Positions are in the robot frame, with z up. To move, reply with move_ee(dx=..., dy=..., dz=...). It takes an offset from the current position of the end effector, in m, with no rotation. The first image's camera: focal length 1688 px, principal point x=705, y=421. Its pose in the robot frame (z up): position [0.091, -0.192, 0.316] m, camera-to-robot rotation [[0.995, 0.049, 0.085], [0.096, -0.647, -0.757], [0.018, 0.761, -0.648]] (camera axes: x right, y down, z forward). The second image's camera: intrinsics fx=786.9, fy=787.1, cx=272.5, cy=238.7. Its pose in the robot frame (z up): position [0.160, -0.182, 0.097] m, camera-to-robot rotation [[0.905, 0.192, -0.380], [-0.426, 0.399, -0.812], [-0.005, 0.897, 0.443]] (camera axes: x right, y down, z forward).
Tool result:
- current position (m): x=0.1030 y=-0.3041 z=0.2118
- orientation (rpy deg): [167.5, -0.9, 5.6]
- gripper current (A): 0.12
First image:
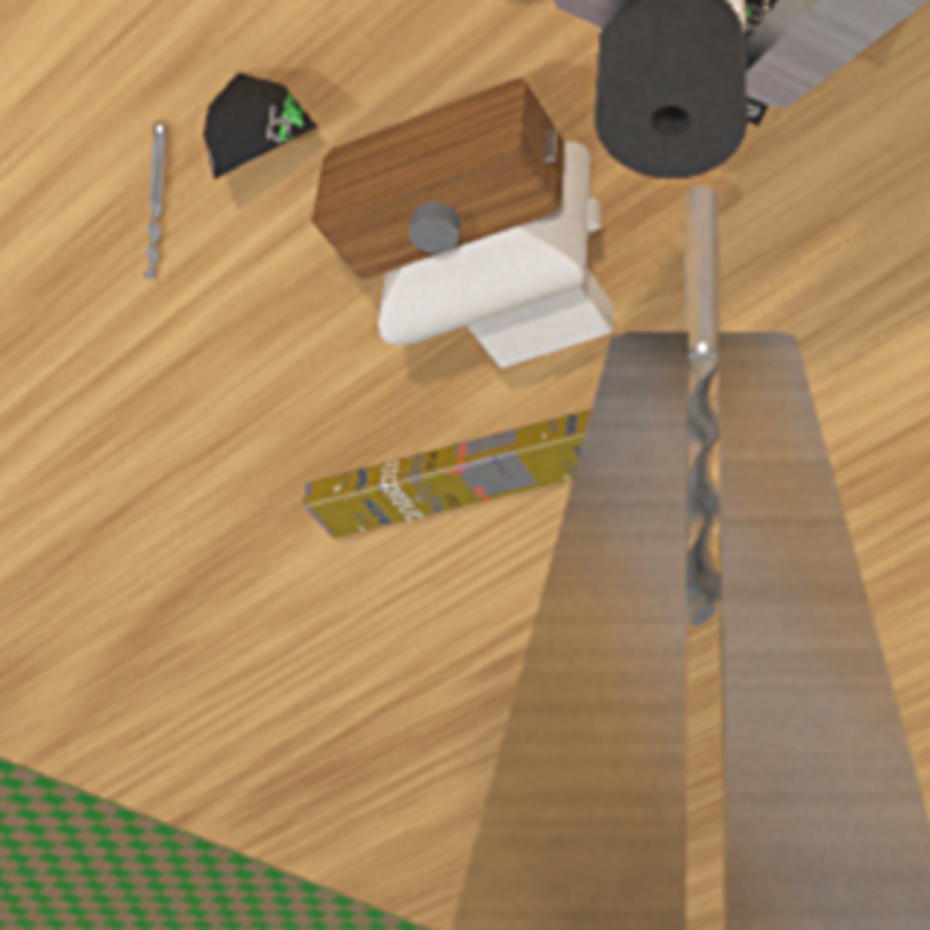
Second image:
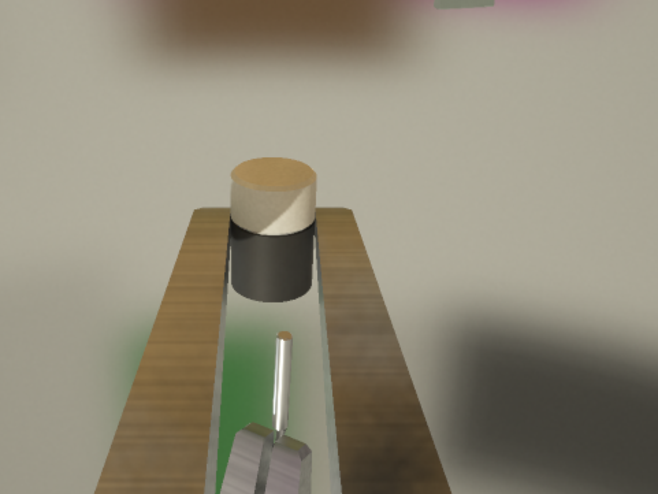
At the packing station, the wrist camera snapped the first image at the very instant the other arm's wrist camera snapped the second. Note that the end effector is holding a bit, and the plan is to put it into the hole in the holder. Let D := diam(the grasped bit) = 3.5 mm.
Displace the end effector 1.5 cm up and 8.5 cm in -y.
move_ee(dx=0.0000, dy=-0.0850, dz=0.0150)

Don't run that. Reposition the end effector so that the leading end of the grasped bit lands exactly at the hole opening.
move_ee(dx=-0.0031, dy=-0.0001, dz=-0.0117)
